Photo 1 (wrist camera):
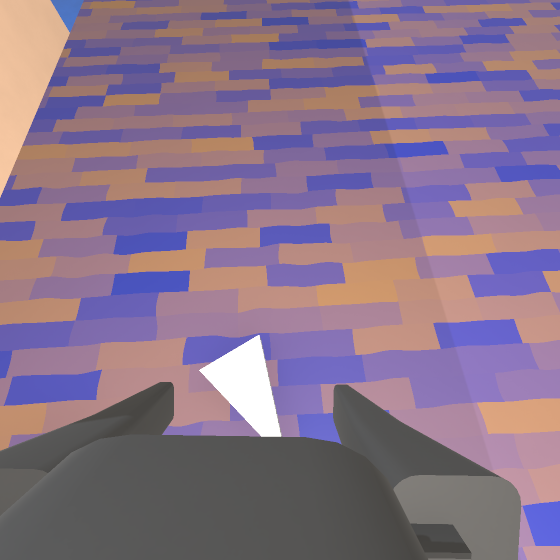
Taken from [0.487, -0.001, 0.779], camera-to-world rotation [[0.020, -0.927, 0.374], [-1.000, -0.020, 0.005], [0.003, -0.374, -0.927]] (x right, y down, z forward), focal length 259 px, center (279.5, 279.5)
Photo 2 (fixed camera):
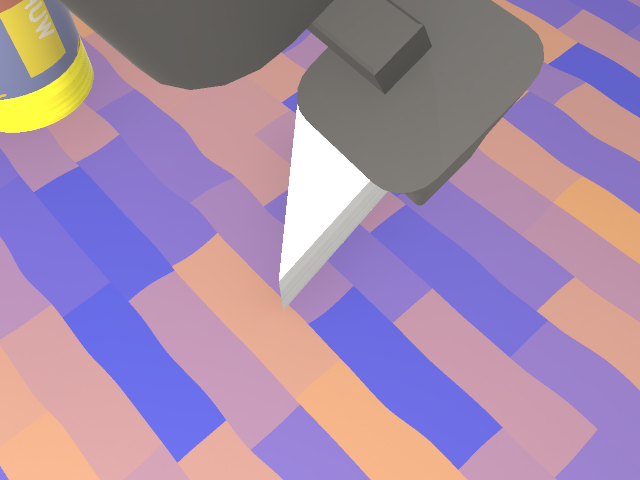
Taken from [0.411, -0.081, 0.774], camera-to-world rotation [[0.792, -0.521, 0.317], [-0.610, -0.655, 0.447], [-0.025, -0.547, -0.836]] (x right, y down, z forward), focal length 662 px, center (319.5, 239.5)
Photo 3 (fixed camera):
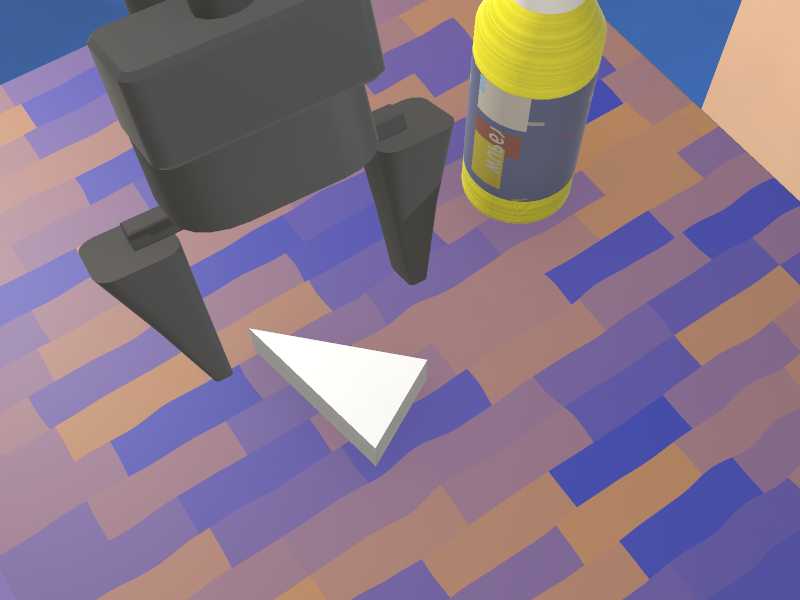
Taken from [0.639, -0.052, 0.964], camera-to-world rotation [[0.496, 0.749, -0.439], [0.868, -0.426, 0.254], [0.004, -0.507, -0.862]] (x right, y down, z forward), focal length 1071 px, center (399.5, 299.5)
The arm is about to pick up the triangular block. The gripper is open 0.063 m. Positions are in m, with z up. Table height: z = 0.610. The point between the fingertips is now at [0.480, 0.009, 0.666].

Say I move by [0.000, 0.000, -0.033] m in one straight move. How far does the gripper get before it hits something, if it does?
All the way
